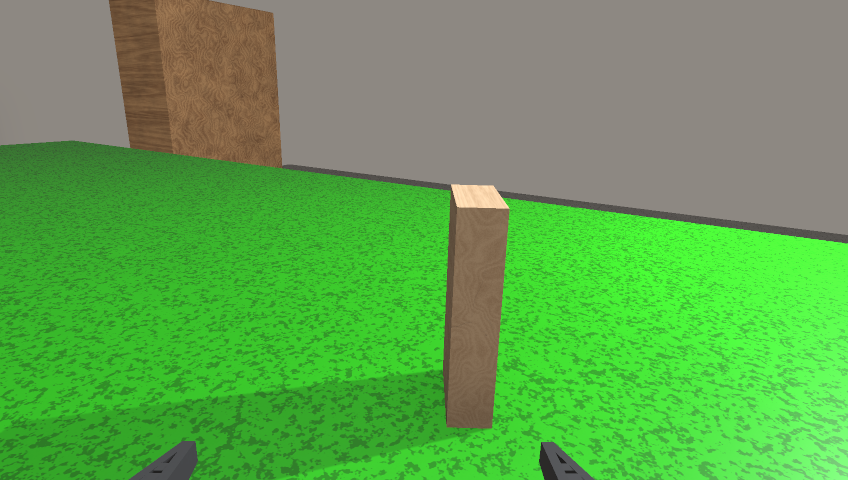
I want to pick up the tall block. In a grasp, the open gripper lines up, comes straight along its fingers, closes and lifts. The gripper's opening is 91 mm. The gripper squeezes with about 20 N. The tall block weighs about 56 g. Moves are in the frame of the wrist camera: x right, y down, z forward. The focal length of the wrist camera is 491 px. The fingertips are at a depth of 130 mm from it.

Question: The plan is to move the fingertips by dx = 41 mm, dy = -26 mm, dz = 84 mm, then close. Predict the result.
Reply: It's held firmly, and lifts cleanly.
